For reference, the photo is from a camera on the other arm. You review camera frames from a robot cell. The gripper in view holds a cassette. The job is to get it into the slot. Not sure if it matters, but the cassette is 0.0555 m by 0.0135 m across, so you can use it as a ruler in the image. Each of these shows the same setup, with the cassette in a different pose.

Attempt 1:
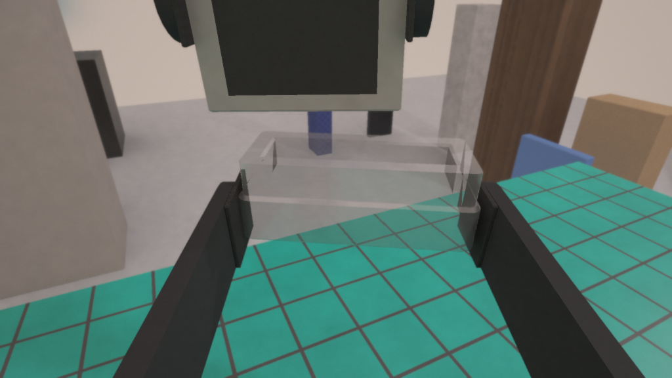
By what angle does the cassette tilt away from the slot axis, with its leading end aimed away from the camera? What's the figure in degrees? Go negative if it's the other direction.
1.0
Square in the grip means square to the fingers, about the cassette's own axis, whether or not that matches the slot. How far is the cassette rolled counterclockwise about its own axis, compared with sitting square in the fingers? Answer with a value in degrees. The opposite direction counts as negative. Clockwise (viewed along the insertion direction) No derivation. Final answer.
0.0
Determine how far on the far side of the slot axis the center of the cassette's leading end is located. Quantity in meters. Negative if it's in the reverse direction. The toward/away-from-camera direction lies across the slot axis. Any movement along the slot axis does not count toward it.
0.0042
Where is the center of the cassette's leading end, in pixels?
(306, 105)

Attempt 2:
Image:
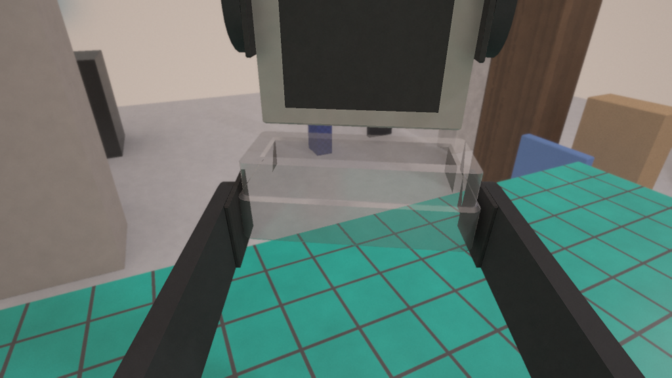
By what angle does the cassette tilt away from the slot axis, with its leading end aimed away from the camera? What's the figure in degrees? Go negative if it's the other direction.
0.0
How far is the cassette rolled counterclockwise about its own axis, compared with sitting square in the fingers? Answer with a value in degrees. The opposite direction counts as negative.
0.0
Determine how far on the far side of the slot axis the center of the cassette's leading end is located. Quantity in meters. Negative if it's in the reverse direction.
0.0000
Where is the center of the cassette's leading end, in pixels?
(360, 119)

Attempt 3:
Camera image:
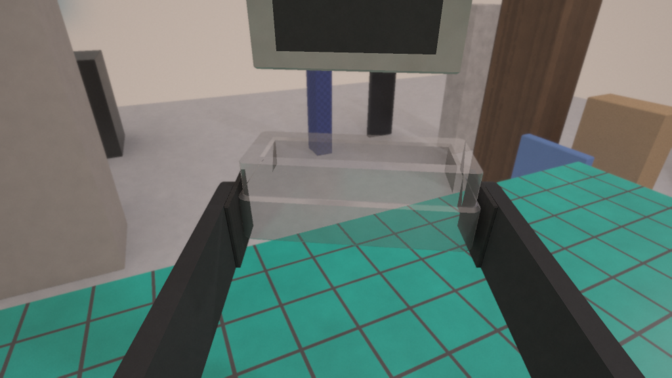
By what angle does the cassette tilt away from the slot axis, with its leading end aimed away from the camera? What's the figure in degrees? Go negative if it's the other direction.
2.1
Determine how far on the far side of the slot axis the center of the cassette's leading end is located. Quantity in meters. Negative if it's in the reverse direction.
0.0032
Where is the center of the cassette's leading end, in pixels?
(355, 66)

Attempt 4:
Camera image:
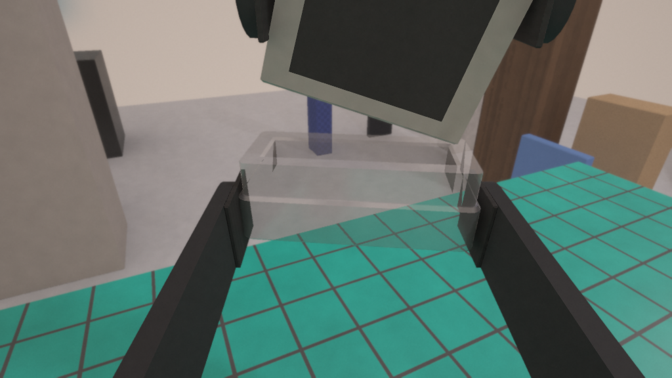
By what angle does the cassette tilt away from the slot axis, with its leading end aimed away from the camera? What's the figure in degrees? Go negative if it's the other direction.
1.9
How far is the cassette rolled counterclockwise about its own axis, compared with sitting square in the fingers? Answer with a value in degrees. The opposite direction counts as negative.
-0.2
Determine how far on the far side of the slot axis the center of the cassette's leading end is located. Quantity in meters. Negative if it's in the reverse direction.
-0.0031
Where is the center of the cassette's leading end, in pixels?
(361, 106)

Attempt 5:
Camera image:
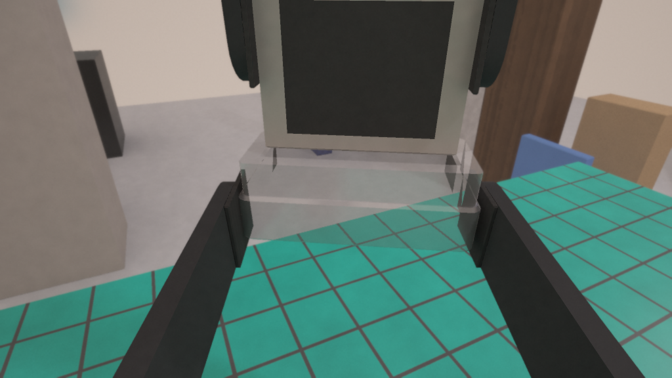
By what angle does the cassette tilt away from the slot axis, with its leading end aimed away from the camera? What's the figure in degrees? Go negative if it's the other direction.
0.0
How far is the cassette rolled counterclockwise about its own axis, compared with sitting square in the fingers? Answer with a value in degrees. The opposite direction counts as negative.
0.0
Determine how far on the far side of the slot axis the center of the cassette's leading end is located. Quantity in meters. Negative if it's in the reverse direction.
0.0003
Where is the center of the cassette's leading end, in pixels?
(359, 143)

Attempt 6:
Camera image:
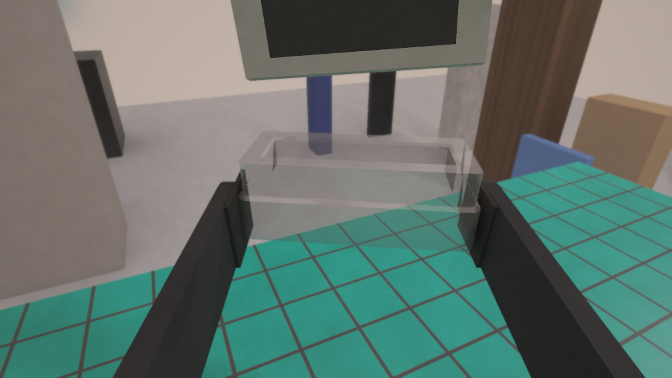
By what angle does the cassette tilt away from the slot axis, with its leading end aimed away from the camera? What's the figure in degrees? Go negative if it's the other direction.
-0.4
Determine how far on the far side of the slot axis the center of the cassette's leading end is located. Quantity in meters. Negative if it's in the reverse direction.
-0.0109
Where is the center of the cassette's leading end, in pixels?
(362, 68)
